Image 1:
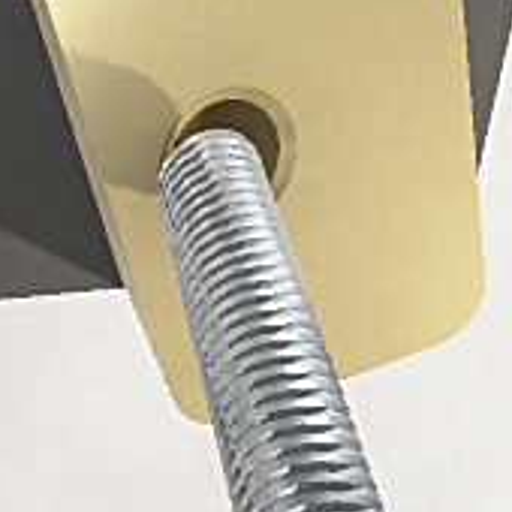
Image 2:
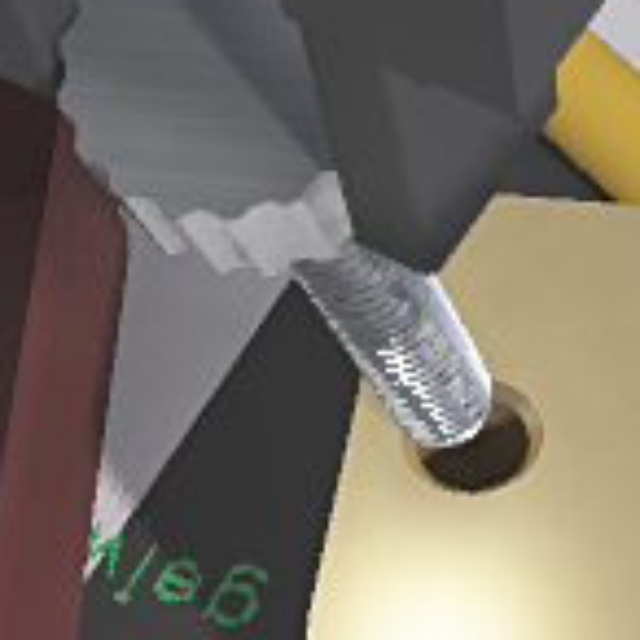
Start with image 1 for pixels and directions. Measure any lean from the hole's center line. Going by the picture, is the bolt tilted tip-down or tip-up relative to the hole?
tip-up
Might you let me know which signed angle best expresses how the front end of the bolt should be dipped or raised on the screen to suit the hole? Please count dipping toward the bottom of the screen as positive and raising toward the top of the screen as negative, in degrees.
+18°
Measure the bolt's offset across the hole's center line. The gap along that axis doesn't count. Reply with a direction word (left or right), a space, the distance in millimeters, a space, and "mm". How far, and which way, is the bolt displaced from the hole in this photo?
left 3.3 mm
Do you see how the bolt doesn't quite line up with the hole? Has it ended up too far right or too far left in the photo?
It's ended up too far left.
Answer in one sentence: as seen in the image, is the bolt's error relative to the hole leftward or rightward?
Its error is leftward.
